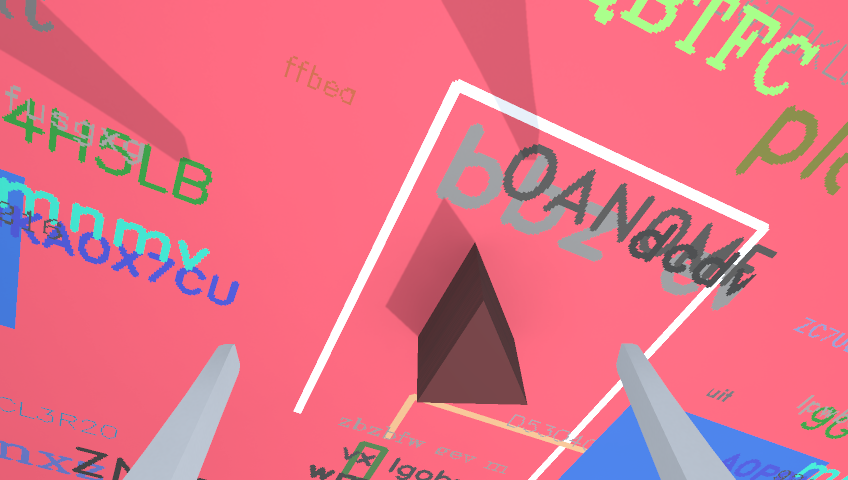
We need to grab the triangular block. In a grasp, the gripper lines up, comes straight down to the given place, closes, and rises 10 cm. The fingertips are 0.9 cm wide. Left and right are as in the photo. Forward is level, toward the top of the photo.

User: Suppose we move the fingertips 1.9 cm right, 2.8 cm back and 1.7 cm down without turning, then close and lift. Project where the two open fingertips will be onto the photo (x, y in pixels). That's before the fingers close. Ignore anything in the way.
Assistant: [331, 382] and [644, 381]

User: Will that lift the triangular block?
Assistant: No.

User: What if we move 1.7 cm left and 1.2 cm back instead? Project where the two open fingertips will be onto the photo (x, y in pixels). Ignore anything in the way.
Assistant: [182, 386] and [546, 386]

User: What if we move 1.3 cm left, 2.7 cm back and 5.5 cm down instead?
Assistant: [260, 302] and [523, 302]

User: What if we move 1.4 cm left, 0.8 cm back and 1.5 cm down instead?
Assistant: [208, 338] and [548, 337]

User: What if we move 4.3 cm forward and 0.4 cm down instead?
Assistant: [207, 197] and [650, 195]

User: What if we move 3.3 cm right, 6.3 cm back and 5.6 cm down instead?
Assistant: [386, 371] and [627, 370]

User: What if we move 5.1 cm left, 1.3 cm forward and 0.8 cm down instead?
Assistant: [42, 294] and [421, 293]

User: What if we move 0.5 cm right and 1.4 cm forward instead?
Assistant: [249, 313] and [651, 312]
